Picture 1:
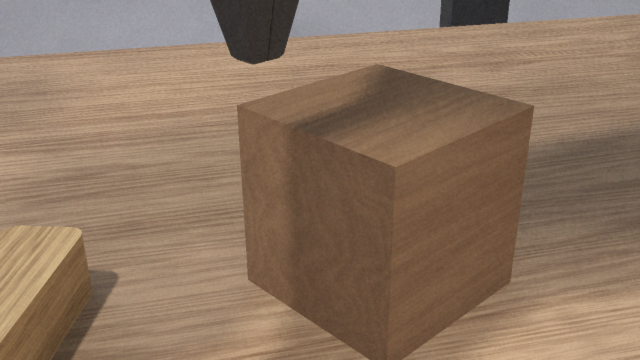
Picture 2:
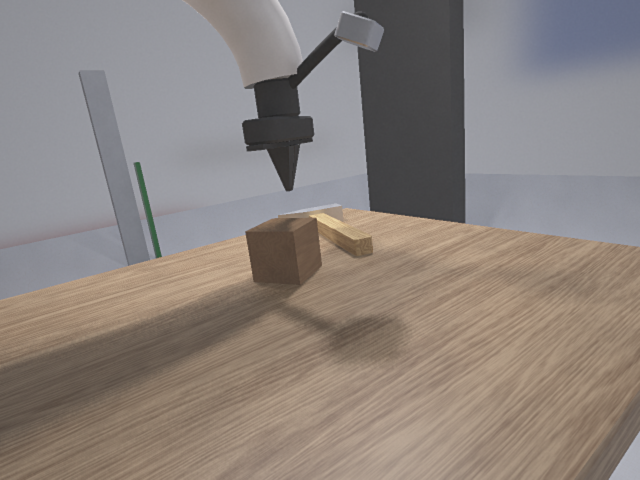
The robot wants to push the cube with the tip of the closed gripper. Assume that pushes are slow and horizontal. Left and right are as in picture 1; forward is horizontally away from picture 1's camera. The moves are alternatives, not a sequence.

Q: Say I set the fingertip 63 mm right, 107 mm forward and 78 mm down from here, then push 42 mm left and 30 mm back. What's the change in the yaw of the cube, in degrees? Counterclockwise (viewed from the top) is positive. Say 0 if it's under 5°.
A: 25

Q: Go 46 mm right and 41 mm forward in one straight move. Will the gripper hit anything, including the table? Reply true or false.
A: false

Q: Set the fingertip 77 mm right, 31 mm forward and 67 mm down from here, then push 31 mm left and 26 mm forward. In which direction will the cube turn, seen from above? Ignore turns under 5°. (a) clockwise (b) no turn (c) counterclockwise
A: c

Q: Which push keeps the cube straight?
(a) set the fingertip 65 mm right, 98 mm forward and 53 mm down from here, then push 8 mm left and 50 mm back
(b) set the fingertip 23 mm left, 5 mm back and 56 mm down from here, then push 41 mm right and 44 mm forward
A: (b)

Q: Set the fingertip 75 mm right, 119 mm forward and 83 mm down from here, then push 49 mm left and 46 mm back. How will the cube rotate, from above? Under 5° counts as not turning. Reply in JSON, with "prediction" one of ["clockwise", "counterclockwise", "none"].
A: {"prediction": "counterclockwise"}

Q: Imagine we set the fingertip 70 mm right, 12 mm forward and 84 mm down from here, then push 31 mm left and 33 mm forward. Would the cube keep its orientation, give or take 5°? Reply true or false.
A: true

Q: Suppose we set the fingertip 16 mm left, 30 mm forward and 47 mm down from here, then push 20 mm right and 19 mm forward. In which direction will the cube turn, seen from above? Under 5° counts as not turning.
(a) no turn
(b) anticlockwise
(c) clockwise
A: c

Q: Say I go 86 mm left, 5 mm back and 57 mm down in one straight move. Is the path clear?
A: Yes
